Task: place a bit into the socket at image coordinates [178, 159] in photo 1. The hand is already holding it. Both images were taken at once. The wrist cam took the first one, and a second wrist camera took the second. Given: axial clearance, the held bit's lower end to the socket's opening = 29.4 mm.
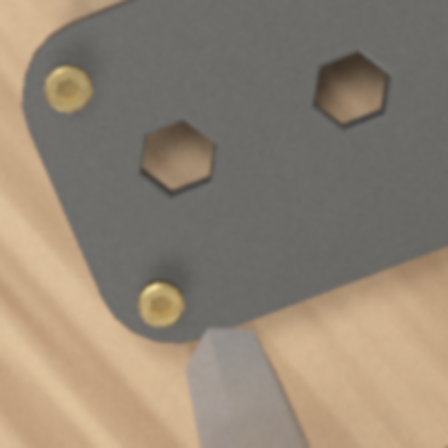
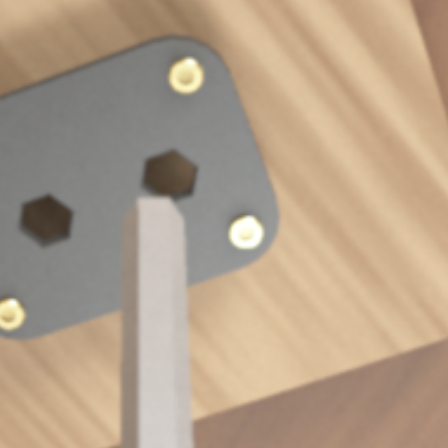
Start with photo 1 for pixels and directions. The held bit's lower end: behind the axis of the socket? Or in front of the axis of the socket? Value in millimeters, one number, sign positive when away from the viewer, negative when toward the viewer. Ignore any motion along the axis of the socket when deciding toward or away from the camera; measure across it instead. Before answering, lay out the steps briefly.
Photo 1: tip at (229, 368), socket at (178, 159)
Photo 2: tip at (153, 216), socket at (169, 177)
Let g be the gap along the axis, d the offset away from photo 1's camera, and s the offset to the right in photo 1
s ≈ 1.2 mm
In photo 1 it looks 16.6 mm out along the axis: 0.34 g + 0.94 d - 0.01 s = 16.6
In photo 2 it looks 4.5 mm out along the axis: 0.37 g - 0.92 d + 0.1 s = 4.5
Solving: g = 29.4 mm, d = 7.1 mm
Final answer: 7.1
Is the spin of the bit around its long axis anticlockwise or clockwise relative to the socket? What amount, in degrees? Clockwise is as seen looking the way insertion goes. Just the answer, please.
clockwise, 22°
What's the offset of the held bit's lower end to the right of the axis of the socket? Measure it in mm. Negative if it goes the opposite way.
1.2
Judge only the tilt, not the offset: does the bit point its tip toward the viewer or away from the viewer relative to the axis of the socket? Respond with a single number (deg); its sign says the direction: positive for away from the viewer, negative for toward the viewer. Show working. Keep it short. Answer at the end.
If it were straight, the bit would be seen about 28° from end-on
It's seen about 14° from end-on
Its tail end leans 28 - 14 = 14° toward the viewer, so its tip points away from the viewer
Final answer: 14
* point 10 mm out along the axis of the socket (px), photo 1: (185, 196)
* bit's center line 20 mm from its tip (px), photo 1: (254, 443)
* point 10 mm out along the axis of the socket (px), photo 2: (169, 206)
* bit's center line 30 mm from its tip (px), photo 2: (155, 397)
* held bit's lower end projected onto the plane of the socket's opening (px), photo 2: (152, 130)
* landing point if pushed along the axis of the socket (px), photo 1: (202, 224)
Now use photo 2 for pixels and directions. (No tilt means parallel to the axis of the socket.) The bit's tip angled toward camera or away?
toward
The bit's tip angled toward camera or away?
toward
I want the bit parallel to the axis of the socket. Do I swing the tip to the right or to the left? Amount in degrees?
0°
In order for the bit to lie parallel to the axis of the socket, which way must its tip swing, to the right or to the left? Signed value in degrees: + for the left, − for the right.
0
